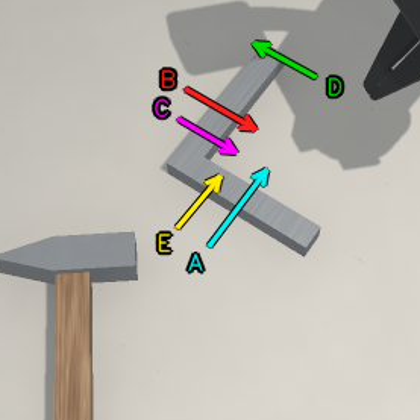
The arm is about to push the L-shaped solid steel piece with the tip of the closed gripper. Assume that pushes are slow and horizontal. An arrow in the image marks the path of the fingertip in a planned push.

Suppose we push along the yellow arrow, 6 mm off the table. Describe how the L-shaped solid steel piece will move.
It slides along with almost no turn.
